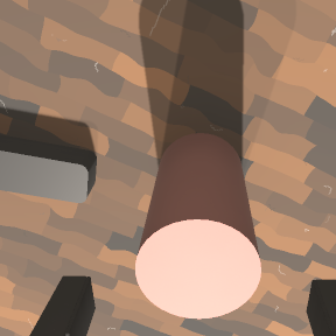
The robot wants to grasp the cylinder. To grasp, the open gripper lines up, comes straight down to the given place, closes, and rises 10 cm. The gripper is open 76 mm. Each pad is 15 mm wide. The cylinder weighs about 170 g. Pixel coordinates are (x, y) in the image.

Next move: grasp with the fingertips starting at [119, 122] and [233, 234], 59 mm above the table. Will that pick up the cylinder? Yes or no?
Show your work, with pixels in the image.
Way in: a finger hits the cylinder at [253, 275].
Answer: No
